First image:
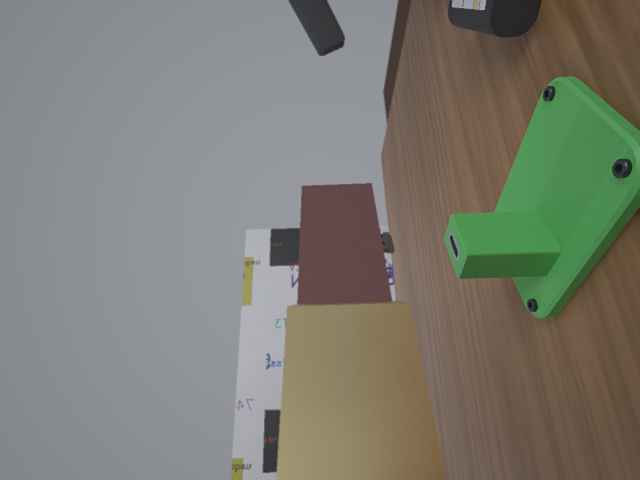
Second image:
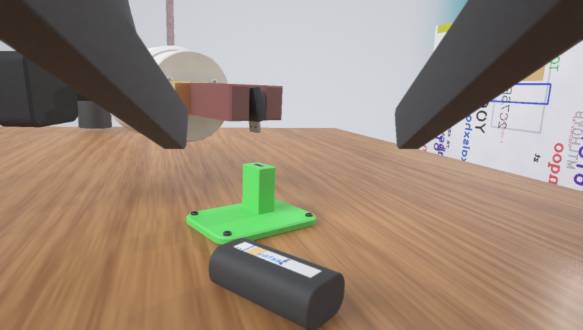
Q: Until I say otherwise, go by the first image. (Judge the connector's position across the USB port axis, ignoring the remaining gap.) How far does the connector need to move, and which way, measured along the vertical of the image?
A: 1.3 mm toward the bottom
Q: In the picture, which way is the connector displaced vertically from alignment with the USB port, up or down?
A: Up
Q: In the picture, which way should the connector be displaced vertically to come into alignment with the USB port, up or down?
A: Down
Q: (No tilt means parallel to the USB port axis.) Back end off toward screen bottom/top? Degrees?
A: Toward screen top, 7°
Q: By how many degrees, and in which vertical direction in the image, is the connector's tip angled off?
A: 7° down
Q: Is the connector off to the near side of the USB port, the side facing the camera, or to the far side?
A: near
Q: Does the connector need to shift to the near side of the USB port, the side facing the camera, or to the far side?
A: far
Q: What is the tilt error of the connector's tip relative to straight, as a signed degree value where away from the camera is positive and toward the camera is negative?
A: +6°
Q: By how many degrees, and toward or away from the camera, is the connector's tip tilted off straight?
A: 6 degrees, away from the camera.
